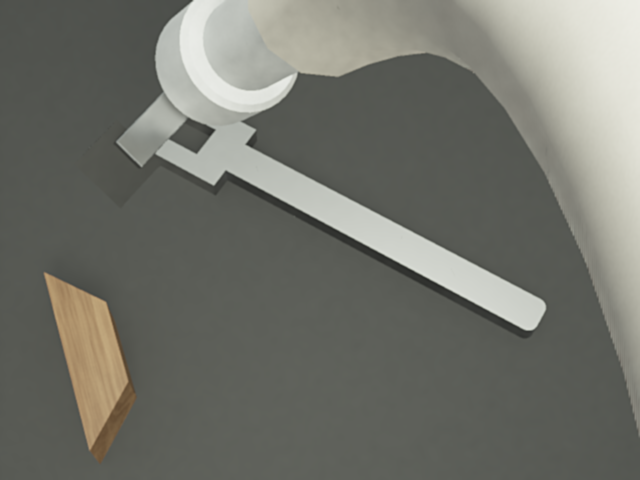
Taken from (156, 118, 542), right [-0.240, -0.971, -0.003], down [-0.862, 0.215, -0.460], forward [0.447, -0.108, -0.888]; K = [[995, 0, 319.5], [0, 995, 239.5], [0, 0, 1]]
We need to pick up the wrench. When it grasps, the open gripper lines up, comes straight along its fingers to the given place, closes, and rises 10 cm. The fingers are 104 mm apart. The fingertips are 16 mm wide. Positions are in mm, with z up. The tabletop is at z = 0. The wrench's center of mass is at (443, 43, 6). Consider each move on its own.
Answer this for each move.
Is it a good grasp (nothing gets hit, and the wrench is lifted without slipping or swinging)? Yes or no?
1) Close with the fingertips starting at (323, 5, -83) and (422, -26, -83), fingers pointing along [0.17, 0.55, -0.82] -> No
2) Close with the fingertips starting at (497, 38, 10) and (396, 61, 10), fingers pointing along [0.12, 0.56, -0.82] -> No
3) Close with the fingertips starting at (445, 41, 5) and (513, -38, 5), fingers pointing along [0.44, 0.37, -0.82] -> No
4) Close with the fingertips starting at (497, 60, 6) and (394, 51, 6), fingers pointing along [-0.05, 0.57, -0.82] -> No
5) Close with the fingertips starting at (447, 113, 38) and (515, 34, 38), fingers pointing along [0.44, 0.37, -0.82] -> No
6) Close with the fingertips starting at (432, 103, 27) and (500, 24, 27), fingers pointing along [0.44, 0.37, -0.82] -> No
